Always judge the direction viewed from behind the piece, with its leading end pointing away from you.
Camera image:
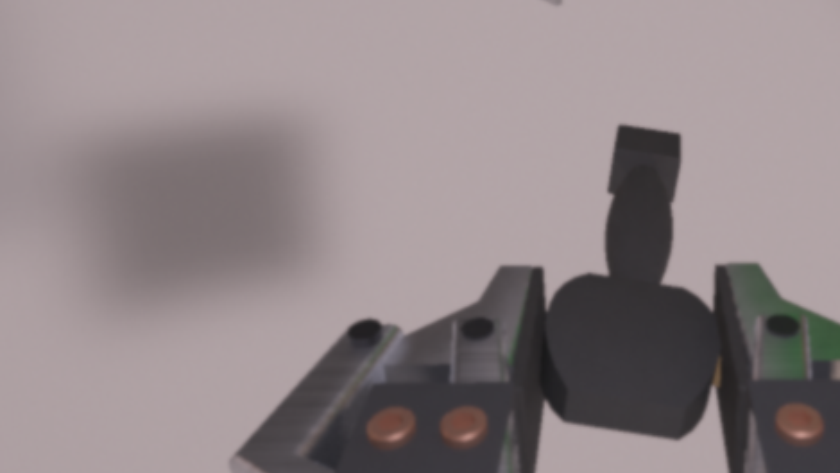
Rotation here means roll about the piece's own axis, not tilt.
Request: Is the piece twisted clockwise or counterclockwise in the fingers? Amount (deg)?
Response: 9° clockwise
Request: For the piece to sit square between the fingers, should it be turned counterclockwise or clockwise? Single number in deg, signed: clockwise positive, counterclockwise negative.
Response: -9
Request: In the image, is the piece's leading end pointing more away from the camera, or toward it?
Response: Away
